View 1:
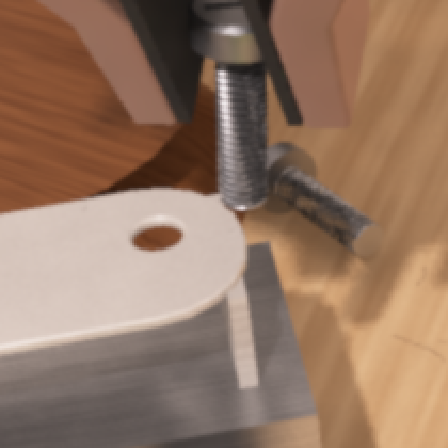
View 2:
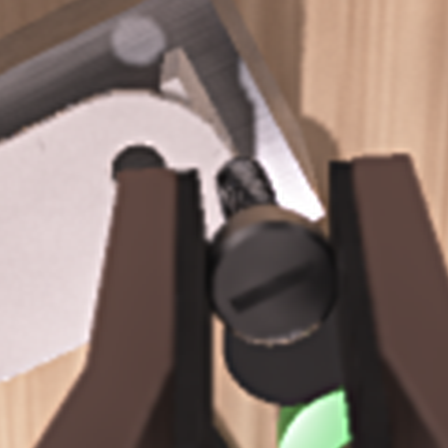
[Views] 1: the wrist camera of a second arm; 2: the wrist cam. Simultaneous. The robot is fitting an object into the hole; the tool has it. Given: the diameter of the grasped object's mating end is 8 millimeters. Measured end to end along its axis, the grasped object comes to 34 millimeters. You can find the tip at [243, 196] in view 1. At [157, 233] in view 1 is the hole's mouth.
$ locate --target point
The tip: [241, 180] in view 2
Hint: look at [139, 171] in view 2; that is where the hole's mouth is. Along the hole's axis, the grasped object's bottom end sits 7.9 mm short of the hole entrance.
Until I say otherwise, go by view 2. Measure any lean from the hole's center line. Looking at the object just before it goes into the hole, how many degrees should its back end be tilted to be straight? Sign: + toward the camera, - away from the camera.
-2°

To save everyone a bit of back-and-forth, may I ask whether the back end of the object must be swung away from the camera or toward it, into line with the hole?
Away

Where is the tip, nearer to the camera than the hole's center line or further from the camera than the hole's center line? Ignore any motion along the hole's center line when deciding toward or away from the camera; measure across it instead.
Nearer

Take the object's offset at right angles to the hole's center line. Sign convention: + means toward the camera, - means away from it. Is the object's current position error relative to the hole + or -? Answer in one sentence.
The error is +.

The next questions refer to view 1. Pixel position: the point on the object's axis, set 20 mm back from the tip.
[241, 87]

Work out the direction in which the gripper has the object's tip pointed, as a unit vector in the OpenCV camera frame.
[0.04, 0.75, 0.66]

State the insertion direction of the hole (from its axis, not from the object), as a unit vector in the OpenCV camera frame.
[0.13, 0.74, 0.66]

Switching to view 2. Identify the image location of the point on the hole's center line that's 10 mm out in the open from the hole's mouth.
[134, 197]

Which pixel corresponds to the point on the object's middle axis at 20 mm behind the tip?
[258, 235]

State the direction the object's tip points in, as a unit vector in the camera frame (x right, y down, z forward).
[-0.06, -0.24, 0.97]

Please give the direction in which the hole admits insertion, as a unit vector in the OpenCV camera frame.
[0.02, -0.28, 0.96]

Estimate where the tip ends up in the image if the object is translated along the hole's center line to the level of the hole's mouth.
[239, 161]

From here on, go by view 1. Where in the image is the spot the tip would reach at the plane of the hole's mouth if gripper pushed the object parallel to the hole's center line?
[248, 237]
